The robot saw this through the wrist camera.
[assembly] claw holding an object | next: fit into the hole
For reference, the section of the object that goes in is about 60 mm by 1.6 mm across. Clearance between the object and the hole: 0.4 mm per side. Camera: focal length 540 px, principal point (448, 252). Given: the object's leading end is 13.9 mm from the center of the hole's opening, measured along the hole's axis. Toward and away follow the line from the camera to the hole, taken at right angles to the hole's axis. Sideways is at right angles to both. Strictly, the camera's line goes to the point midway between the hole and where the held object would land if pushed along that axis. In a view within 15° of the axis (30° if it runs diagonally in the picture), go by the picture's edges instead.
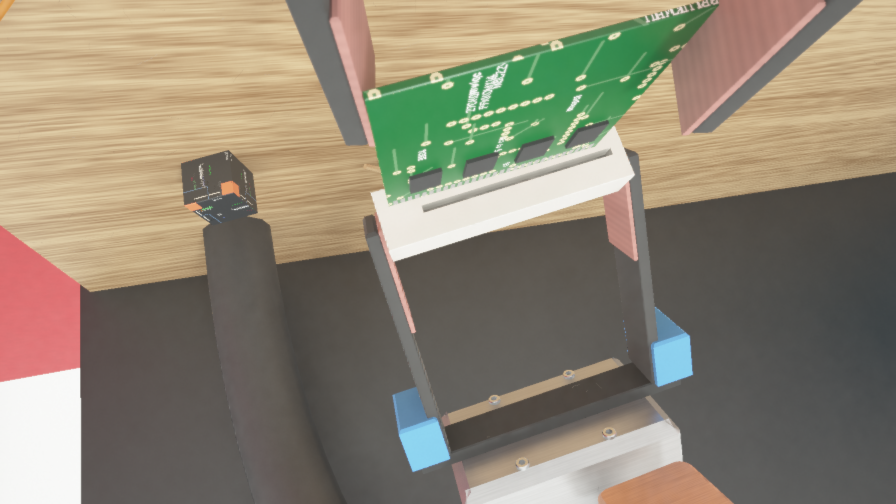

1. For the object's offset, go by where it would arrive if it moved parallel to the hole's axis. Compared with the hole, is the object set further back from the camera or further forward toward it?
Further forward
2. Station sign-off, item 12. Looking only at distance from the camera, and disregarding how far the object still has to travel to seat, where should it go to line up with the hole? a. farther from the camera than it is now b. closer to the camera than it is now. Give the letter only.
a
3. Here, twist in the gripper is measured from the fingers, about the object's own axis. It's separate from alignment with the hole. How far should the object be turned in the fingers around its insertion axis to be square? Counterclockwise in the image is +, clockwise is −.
-15°
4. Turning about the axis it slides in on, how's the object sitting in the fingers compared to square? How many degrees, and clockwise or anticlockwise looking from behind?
15 degrees anticlockwise
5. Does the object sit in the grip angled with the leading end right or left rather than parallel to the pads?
left
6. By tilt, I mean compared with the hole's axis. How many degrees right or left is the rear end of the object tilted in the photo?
3° right.
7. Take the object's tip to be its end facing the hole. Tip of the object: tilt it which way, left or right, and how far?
3° to the right
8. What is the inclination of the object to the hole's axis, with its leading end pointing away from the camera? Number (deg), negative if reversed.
1
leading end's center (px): (492, 173)
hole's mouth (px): (518, 179)
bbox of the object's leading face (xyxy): [390, 142, 591, 205]
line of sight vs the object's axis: 19°
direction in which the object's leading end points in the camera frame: [-0.05, 0.16, 0.99]
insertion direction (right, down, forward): [-0.02, 0.20, 0.98]
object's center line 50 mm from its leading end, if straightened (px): (519, 80)
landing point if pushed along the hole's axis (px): (488, 189)
